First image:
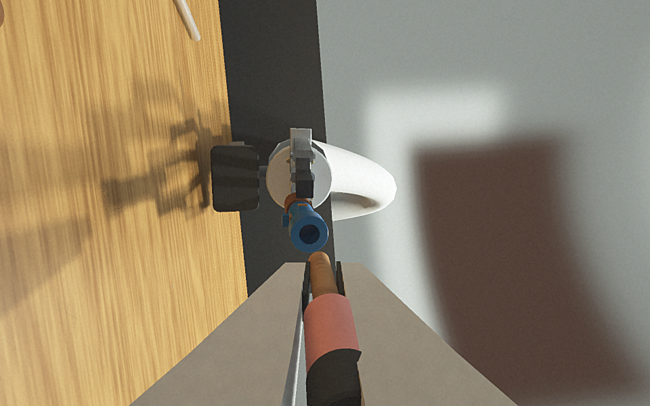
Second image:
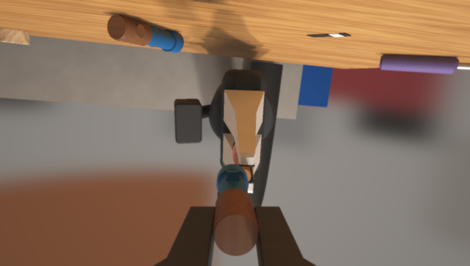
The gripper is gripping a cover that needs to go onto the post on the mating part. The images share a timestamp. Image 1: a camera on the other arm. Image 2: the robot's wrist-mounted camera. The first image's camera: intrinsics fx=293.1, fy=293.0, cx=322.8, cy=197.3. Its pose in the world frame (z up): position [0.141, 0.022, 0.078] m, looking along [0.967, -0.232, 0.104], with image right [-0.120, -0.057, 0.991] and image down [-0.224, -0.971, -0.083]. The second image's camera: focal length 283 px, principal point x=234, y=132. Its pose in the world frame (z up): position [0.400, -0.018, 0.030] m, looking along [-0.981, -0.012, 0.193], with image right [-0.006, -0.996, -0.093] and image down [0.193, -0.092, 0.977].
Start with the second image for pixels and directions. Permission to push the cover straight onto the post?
Not yet. Tilt the cover's back end 4.4 degrees away from the viewer, pivoting on its leading end. Shift the cover 7 mm to the right and 3 mm away from the viewer. Then push it straight on.
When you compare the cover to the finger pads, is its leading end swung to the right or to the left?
left
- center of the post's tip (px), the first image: x=318, y=261
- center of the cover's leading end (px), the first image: x=309, y=234
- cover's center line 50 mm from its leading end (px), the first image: x=298, y=207
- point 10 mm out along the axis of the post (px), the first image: x=316, y=250
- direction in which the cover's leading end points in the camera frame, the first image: [0.18, 0.19, -0.97]
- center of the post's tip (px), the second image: x=244, y=176
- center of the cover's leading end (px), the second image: x=232, y=178
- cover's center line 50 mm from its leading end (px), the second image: x=235, y=219
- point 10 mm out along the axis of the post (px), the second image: x=244, y=182
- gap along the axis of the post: 11 mm
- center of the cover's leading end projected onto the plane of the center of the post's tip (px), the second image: x=232, y=171
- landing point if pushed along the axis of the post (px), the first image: x=311, y=244
